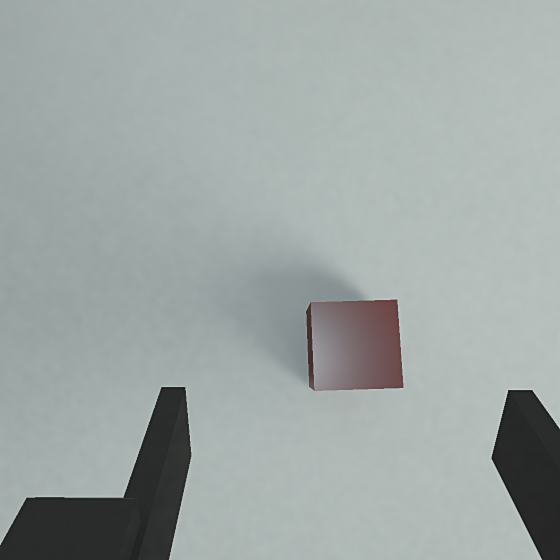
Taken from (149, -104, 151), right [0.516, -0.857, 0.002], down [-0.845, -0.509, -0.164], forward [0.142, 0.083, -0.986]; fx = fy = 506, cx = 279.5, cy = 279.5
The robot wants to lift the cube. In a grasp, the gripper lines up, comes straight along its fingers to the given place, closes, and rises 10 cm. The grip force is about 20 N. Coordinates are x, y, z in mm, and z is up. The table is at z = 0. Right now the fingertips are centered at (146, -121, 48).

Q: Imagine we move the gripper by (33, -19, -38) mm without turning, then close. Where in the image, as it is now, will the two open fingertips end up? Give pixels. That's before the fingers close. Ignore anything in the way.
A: (336, 336) and (555, 338)

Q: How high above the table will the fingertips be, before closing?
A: 10 mm

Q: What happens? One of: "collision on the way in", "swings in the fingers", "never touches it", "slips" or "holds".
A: collision on the way in

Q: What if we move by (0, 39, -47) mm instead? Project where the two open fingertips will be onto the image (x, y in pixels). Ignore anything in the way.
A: (106, 333) and (313, 335)

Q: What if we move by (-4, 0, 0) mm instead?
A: (176, 440) and (488, 443)
